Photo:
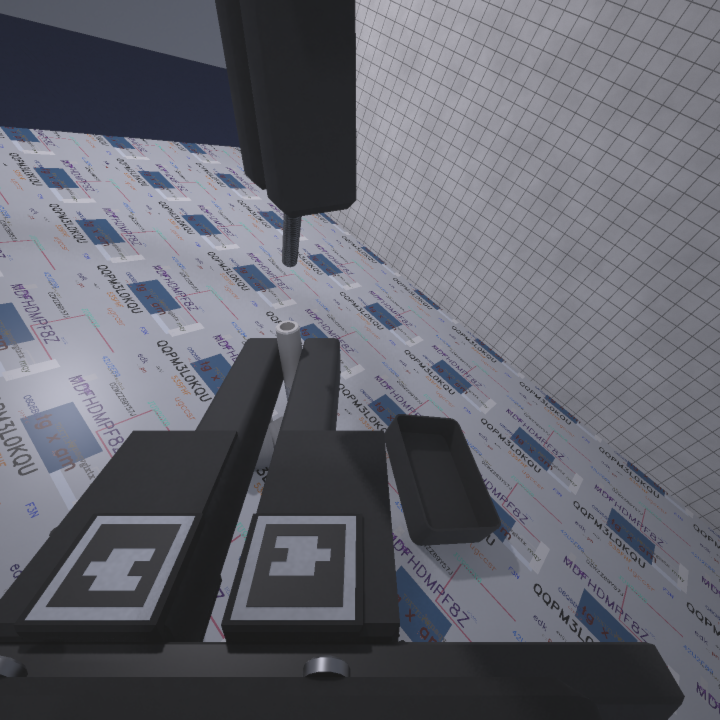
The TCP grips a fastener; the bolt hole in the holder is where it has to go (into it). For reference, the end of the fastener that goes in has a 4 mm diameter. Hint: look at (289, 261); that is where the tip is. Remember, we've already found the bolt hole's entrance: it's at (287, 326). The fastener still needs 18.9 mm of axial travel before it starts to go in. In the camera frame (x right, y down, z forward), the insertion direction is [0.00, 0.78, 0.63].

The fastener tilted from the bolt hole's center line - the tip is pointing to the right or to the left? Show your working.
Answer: Tip at (289, 261)
10 mm back along its center line: (291, 232)
If it were straight, that would be at (284, 222)
The difference has a component of 5.0 px to the right
At about 4.3 px/mm, that's 5.0 / 4.3 = 1.2 mm
Its tail end leans asin(1.2 / 10) = 7° that way, so its tip points to the left
Final answer: Left

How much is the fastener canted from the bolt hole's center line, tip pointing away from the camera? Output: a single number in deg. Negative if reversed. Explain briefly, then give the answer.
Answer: If it were straight, the fastener would be seen about 66° from end-on
It's seen about 40° from end-on
Its tail end leans 66 - 40 = 26° nearer to the camera, so its tip points further from the camera
Final answer: +26
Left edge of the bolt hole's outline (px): (279, 327)
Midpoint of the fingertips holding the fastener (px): (296, 193)
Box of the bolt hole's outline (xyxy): [279, 322, 295, 330]
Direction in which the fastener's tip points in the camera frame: [-0.20, 0.44, 0.87]
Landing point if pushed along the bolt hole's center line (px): (297, 323)
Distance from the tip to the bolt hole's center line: 2.9 mm
